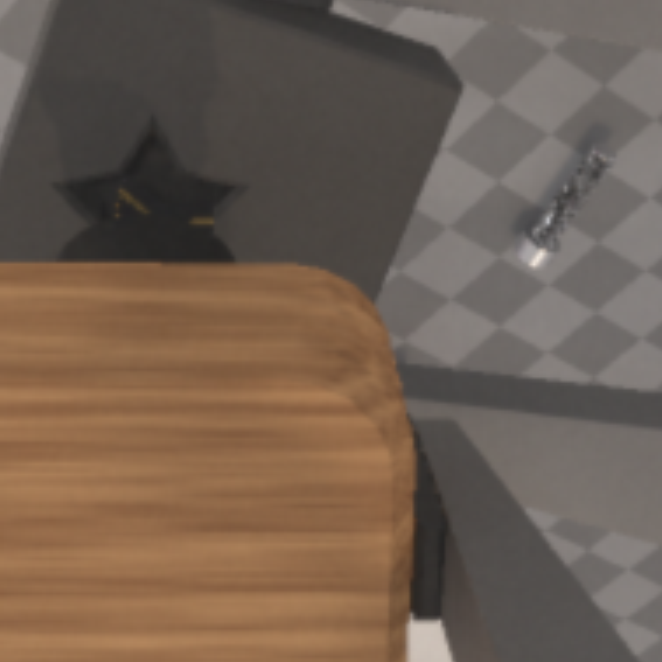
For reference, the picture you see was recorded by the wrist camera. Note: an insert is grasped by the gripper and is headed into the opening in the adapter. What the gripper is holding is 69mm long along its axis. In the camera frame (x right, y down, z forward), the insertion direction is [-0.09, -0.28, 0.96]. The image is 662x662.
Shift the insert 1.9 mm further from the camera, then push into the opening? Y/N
No. That move goes the wrong way. Swing the insert's tail end 4 degrees to the right and 2 degrees further from the camera, pivoting on its tip. Turn it 19 degrees clockwise, as seen from its tail end. Move the insert 1.9 mm nearer to the camera. Then slide it straight in.
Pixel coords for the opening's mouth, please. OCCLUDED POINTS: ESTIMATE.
(150,215)
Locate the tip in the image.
(150,240)
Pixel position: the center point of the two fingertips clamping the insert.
(117,463)
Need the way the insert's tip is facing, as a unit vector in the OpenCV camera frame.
[-0.01, -0.26, 0.97]
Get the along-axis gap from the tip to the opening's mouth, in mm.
2.5 mm
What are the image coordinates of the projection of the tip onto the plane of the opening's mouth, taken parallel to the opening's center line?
(149,231)
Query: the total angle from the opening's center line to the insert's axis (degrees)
5 degrees
